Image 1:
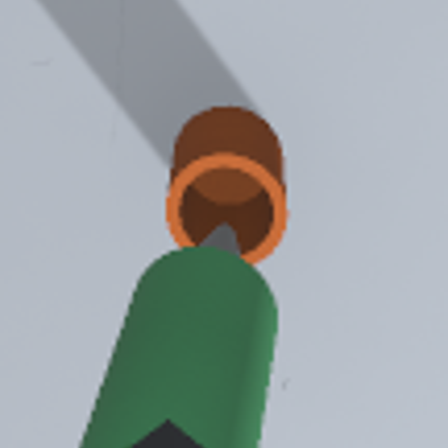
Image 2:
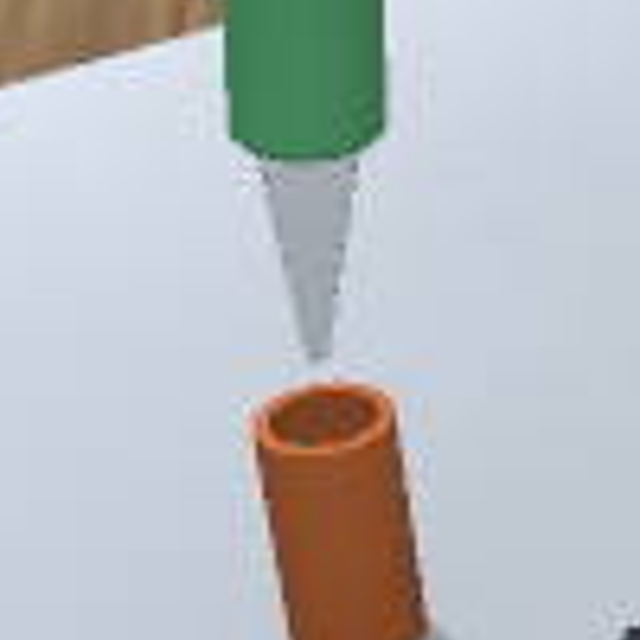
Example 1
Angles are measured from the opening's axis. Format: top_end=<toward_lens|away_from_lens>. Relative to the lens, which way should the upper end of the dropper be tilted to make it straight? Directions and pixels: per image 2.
top_end=toward_lens
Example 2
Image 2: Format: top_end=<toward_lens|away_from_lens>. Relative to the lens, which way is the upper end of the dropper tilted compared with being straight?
top_end=away_from_lens
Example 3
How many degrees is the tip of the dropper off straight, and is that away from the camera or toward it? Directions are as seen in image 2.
2°, toward the camera
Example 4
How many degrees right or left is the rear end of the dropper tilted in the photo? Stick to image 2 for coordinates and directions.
6° right.
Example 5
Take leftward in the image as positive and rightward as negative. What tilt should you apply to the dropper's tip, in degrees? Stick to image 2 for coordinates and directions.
-6°
